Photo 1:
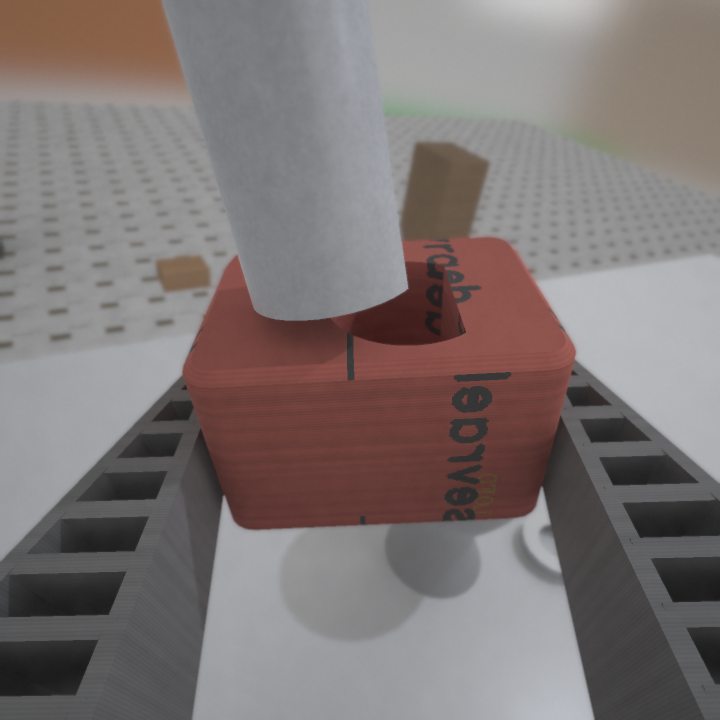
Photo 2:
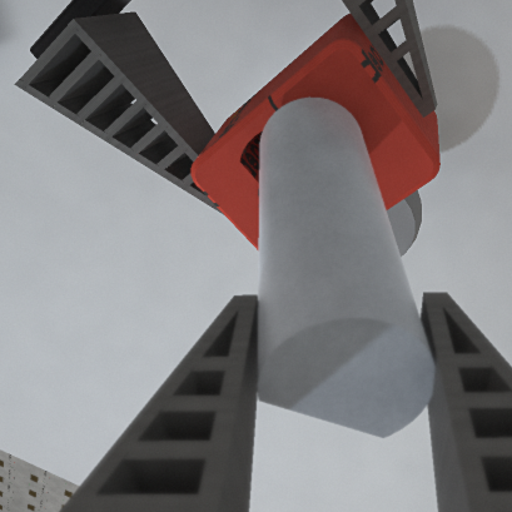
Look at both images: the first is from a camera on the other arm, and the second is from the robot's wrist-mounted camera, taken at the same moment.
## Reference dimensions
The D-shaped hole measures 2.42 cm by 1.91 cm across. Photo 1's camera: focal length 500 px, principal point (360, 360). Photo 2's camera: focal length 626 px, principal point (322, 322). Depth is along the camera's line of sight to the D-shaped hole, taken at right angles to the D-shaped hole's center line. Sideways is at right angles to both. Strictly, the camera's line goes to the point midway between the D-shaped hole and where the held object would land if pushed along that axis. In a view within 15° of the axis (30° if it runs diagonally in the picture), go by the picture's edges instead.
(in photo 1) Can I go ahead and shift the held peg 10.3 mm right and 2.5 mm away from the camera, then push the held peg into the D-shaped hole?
Not yet. Swing the held peg's back end 7 degrees right and 9 degrees towards the camera, pivoting on its tip. Turn it 23 degrees clockwise, as seen from its back end. Then make that move, and slide it straight in.
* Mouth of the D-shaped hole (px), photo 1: (406, 298)
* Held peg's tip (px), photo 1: (334, 284)
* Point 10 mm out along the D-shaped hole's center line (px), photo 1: (407, 235)
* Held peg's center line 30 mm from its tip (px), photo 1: (281, 35)
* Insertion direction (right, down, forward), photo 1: [0.05, 0.79, 0.61]
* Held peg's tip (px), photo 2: (311, 149)
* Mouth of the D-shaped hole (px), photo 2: (288, 176)
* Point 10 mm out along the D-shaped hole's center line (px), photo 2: (280, 193)
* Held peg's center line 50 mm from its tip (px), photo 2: (330, 274)
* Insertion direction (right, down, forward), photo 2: [0.13, -0.58, 0.80]
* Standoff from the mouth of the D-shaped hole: 4.2 mm
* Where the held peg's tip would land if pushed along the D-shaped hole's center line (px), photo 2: (314, 142)
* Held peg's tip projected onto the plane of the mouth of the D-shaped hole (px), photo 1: (337, 310)
